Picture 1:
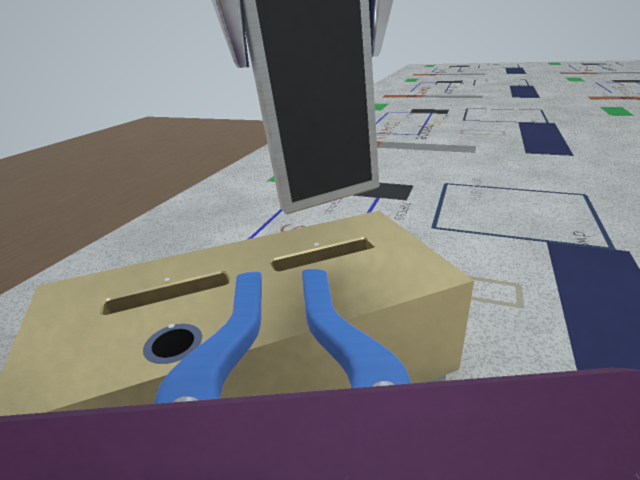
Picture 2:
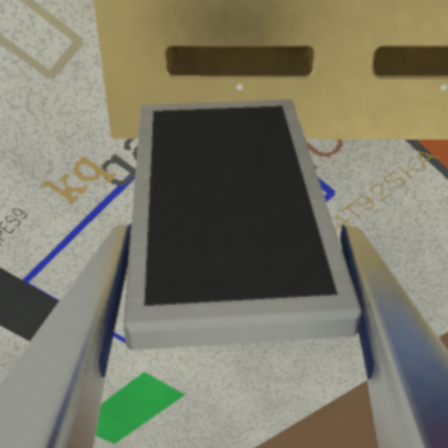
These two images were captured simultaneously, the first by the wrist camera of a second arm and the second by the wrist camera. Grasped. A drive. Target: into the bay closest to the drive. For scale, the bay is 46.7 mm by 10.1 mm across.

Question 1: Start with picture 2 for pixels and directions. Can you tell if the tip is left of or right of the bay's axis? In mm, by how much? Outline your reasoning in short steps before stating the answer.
Tip at [217, 111], bay at [239, 62]
Gap along the axis ≈ 22.7 mm
Pushed straight in, it lands at [219, 76]
Its miss has a component of 20.0 px left
Scale that way ≈ 3.13 px/mm
Offset = 20.0 / 3.13 = 6.4 mm
=> 6.4 mm left

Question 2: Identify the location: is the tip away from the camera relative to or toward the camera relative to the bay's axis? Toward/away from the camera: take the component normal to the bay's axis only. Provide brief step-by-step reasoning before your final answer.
Picture 2: tip at [217, 111], bay at [239, 62]
Picture 1: tip at [331, 199], bay at [323, 253]
Let g be the gap along the axis, d the offset away from picture 2's camera, and s the offset to the right in picture 2
s ≈ -6.4 mm
In picture 2 it looks 14.0 mm out along the axis: 0.42 g + 0.91 d + 0.03 s = 14.0
In picture 1 it looks 23.1 mm out along the axis: 0.86 g + 0.48 d - 0.17 s = 23.1
Solving: g = 22.8 mm, d = 5.1 mm
=> away

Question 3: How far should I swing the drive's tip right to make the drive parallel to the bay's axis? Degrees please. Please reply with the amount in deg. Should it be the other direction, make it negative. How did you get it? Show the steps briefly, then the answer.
Tip at [217, 111]
50 mm back along its center line: [230, 218]
If it were straight, that would be at [211, 218]
The difference has a component of 18.9 px right
At about 4.38 px/mm, that's 18.9 / 4.38 = 4.3 mm
Its back end leans asin(4.3 / 50) = 5° that way, so its tip points left
=> 5

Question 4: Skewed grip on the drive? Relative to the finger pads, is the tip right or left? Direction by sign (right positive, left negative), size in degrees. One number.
-5
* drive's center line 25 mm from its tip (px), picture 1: [323, 142]
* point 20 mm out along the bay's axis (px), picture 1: [321, 212]
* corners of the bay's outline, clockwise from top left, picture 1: [269, 260], [365, 237], [376, 246], [276, 271]
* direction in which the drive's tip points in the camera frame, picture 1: [0.13, 0.86, 0.50]
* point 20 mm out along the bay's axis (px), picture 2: [239, 91]
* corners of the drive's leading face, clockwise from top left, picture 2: [144, 106], [288, 100], [287, 116], [146, 121]
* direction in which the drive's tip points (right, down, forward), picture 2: [-0.08, -0.58, 0.81]
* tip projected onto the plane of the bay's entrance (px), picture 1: [332, 245]

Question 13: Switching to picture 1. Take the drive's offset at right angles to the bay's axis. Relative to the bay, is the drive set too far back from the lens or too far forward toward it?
Too far back from the lens, 7.0 mm.

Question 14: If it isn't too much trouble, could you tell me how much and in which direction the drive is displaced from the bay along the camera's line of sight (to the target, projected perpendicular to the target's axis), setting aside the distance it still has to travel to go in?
7.0 mm away from the camera
